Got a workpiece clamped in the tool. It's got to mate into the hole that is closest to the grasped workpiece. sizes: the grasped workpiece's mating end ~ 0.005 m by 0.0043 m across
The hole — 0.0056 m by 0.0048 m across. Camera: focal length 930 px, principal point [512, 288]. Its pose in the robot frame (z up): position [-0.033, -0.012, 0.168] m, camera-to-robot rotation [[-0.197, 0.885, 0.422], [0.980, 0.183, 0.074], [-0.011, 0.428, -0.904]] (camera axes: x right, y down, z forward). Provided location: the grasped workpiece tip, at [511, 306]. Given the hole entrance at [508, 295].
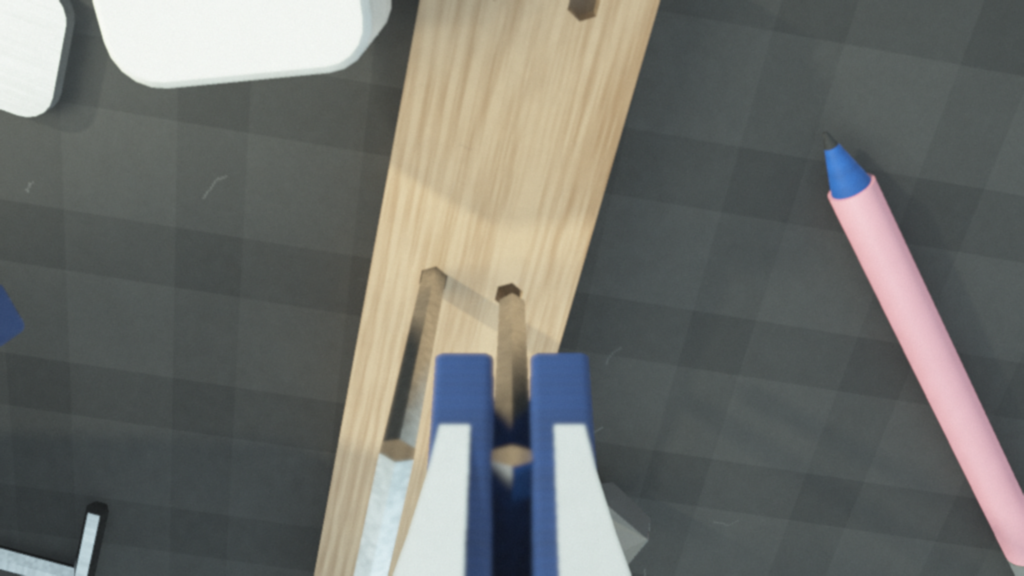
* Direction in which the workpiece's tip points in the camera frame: [0.00, -0.27, 0.96]
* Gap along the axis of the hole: 10.5 mm
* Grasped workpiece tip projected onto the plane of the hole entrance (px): [512, 280]
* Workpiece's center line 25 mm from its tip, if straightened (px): [510, 382]
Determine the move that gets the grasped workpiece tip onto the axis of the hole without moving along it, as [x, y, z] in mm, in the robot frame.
[3.1, -0.1, 0.0]
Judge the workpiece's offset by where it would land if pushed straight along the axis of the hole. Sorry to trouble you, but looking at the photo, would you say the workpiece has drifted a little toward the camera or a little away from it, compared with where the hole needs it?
toward
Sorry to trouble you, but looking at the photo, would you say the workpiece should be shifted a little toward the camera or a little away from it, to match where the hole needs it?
away
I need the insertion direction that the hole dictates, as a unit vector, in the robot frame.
[0.00, 0.00, -1.00]
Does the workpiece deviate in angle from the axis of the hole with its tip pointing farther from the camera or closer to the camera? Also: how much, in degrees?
10 degrees farther
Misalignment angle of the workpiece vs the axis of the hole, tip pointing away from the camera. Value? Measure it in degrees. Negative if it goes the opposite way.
10
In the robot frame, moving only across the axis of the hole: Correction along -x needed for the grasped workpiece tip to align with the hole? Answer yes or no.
No
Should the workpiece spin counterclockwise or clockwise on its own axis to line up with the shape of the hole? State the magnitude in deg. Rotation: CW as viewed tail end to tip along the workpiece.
13 degrees clockwise
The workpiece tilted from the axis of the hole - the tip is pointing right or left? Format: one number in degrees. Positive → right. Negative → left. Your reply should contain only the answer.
0
